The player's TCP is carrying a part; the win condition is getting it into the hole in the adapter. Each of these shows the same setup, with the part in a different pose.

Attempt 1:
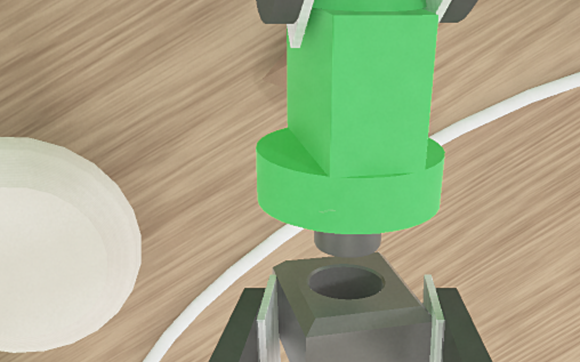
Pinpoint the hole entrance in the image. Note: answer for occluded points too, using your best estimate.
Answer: (345, 280)
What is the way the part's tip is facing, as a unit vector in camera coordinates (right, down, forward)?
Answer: [-0.03, 0.87, 0.49]

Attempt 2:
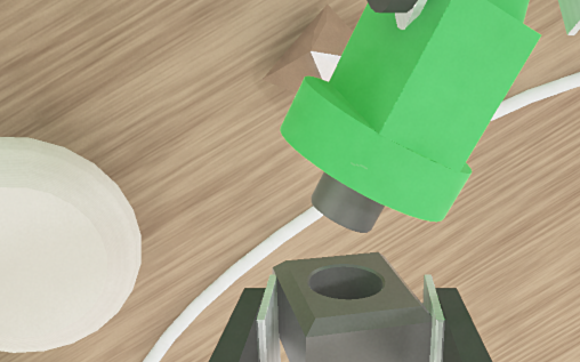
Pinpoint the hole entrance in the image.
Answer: (345, 280)
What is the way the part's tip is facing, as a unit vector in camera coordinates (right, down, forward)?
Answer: [-0.47, 0.80, 0.36]

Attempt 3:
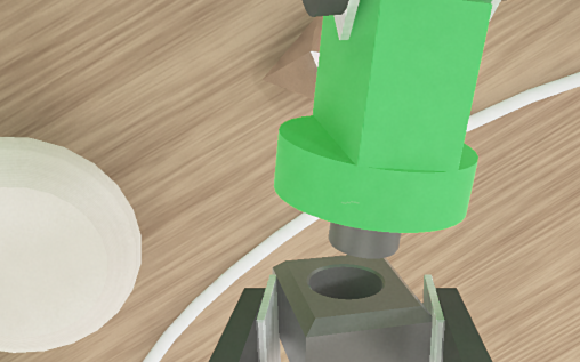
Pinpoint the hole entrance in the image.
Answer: (345, 280)
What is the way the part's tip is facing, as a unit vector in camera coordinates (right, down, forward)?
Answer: [-0.13, 0.88, 0.46]

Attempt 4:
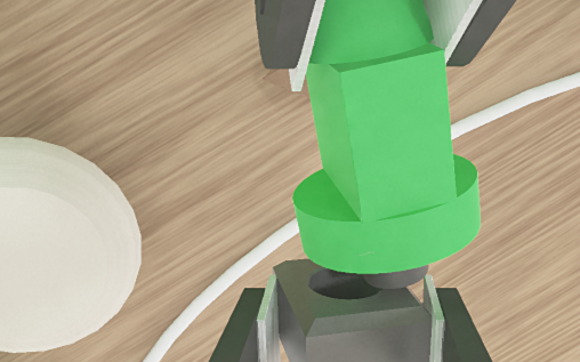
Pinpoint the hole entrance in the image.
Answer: (345, 280)
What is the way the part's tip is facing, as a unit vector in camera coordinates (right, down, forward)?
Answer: [0.15, 0.85, 0.51]

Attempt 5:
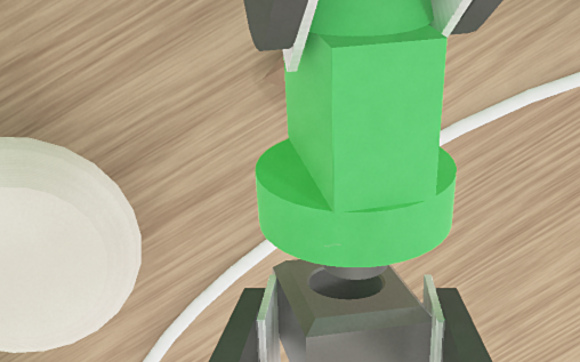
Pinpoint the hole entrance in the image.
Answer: (345, 280)
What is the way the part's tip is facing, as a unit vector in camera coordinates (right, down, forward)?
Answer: [0.00, 0.81, 0.59]

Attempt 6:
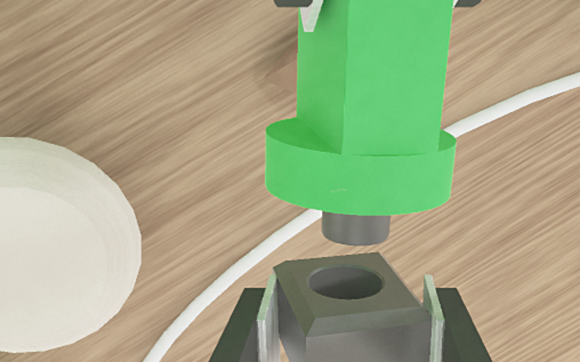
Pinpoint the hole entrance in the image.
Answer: (345, 280)
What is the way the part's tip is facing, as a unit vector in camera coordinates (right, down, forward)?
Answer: [-0.05, 0.90, 0.43]

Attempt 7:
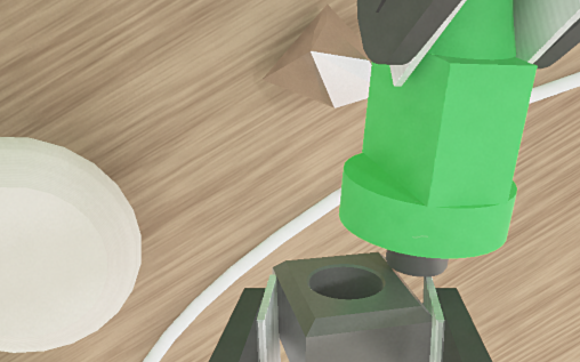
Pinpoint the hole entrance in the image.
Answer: (345, 280)
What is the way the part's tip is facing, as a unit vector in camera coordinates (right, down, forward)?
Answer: [-0.10, 0.87, 0.49]

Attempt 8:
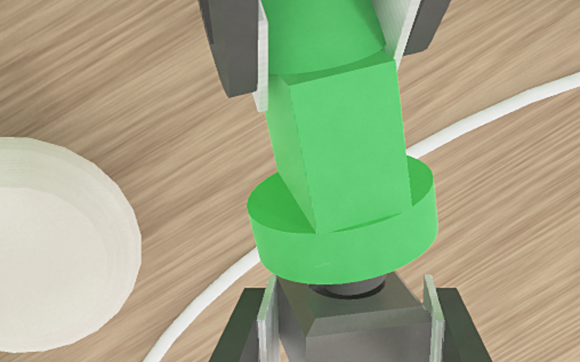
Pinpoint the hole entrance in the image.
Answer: (345, 280)
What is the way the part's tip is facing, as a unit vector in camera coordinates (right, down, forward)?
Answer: [0.15, 0.82, 0.55]
